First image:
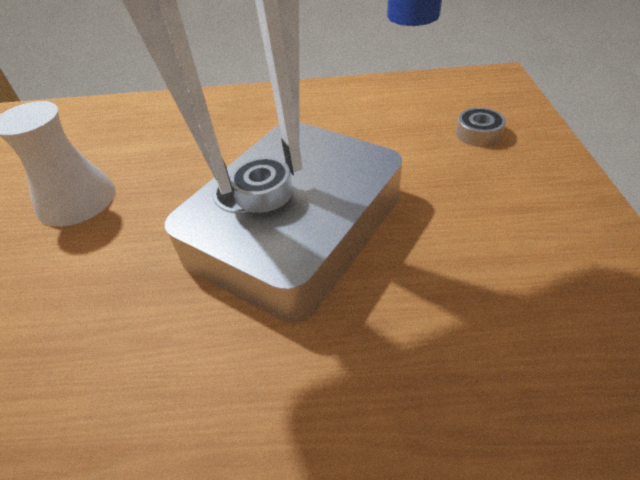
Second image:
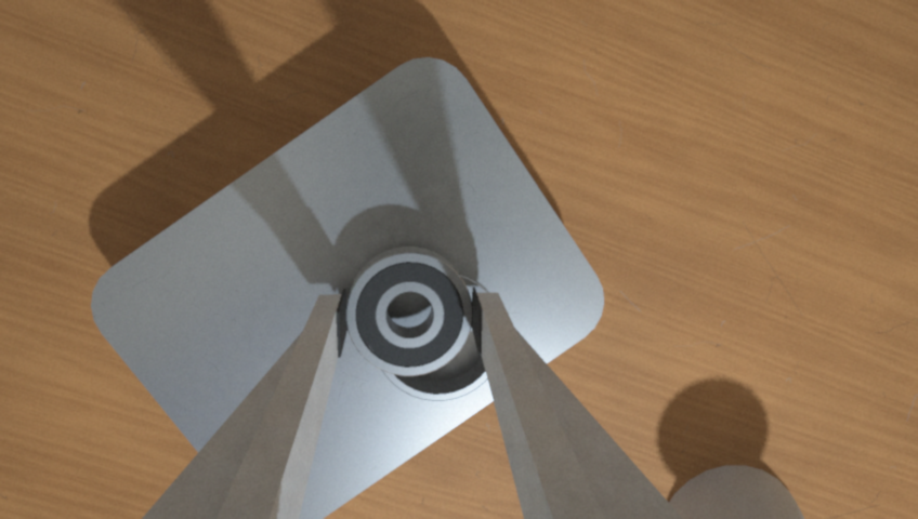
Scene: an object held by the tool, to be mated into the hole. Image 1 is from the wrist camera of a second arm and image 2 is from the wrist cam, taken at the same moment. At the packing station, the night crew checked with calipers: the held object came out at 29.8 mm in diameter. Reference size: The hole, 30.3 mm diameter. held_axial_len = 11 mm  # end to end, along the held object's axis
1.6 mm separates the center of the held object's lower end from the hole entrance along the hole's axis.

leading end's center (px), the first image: [264, 192]
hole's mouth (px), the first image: [245, 189]
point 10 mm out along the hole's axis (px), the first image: [241, 173]
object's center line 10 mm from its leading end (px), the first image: [260, 176]
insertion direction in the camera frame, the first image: [0.06, 0.69, 0.72]
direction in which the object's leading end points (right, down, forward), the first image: [0.09, 0.69, 0.72]
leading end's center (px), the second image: [408, 305]
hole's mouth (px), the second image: [439, 337]
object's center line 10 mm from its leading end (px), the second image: [409, 313]
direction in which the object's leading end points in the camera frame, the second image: [-0.10, -0.14, 0.99]
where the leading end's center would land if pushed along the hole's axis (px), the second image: [408, 303]
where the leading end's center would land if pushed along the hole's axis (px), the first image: [264, 194]
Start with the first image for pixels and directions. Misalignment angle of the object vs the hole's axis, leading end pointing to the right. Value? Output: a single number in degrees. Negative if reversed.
2
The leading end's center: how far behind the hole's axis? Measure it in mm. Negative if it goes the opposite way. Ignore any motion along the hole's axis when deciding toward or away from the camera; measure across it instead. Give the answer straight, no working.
-8
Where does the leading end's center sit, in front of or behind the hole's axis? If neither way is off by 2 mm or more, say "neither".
in front
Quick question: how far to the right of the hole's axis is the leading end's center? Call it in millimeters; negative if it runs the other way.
9
